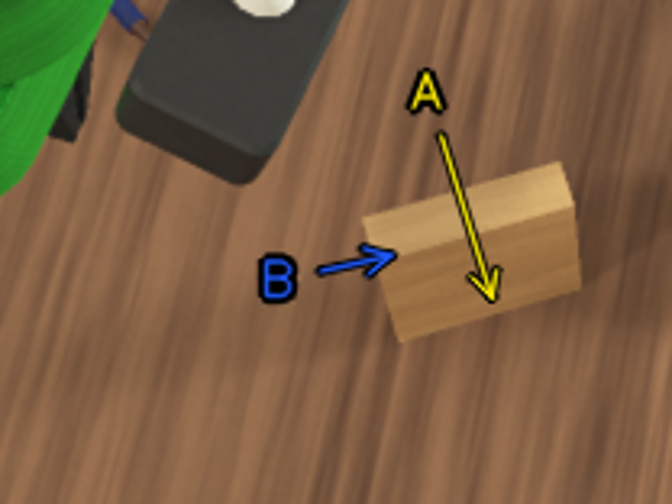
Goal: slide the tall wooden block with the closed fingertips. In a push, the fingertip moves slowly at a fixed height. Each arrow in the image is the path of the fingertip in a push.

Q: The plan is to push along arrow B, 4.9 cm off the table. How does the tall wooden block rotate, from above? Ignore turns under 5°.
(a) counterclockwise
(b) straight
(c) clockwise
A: b
